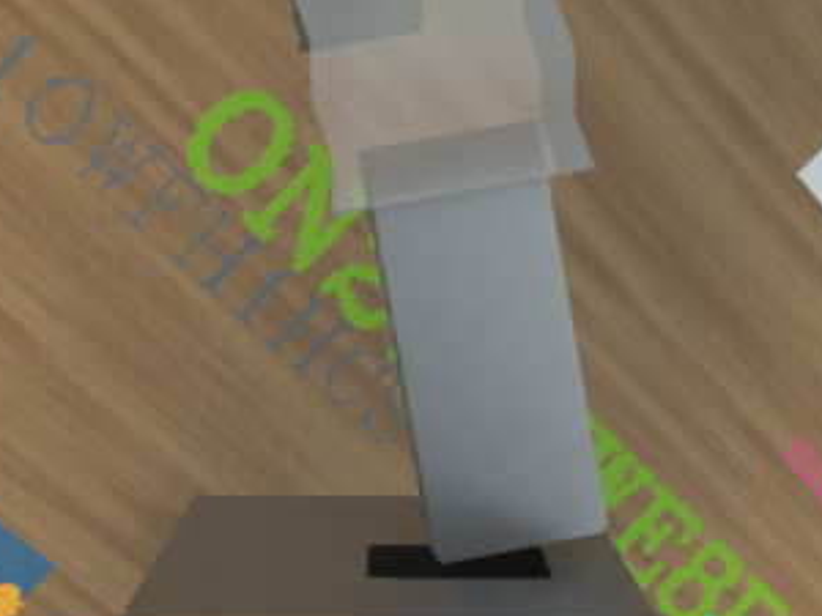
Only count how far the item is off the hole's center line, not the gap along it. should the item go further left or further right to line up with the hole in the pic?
further left
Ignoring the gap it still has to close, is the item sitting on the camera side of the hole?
No
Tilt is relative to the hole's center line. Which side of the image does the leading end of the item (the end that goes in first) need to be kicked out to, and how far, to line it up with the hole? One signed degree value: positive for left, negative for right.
10.7°
